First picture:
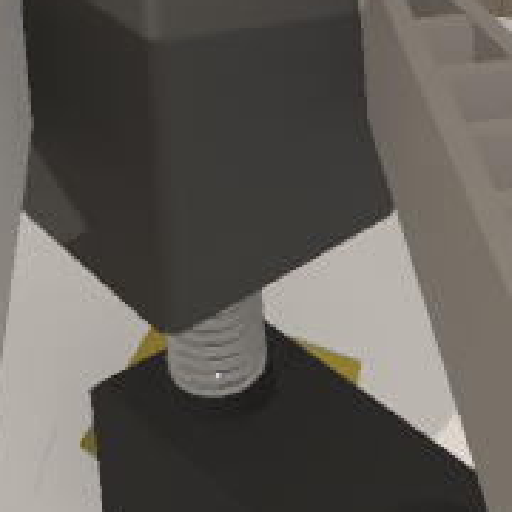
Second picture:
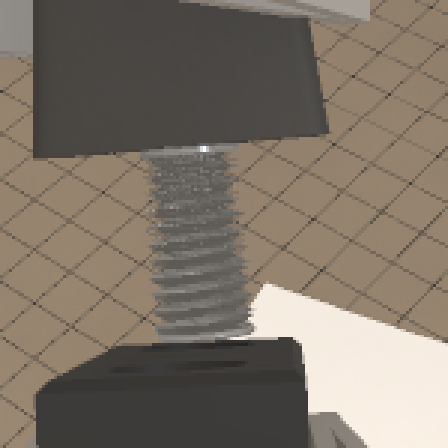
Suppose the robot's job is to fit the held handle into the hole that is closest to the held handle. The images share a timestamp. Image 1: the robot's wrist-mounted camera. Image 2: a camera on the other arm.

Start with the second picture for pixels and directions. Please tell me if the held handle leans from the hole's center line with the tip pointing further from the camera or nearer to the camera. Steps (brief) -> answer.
Tip at [206, 336]
30 mm back along its center line: [177, 26]
If it were straight, that would be at [192, 28]
The difference has a component of 3.2 px nearer to the camera
At about 1.56 px/mm, that's 3.2 / 1.56 = 2.1 mm
Its tail end leans asin(2.1 / 30) = 4° that way, so its tip points further from the camera
So: further

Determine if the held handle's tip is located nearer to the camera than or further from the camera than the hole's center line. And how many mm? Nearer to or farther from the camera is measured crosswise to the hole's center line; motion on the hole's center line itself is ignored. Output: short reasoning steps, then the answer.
The second picture: tip at [206, 336], hole at [198, 346]
The first picture: tip at [217, 363], hole at [224, 383]
Let g be the gap along the axis, d the offset away from the second picture's camera, and s the offset to the right in the second picture
s ≈ 0.7 mm
In the second picture it looks 1.0 mm out along the axis: 1.0 g + 0.05 d = 1.0
In the first picture it looks -0.5 mm across the axis (right is positive): -0.59 d + 0.8 s = -0.5
Solving: g = 0.9 mm, d = 1.8 mm
So: further, 1.8 mm
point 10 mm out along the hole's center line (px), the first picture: [216, 293]
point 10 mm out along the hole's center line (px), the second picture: [194, 242]
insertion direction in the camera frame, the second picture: [0.05, 1.00, -0.01]
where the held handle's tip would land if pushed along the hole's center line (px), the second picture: [206, 345]
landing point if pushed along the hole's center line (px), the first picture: [218, 371]
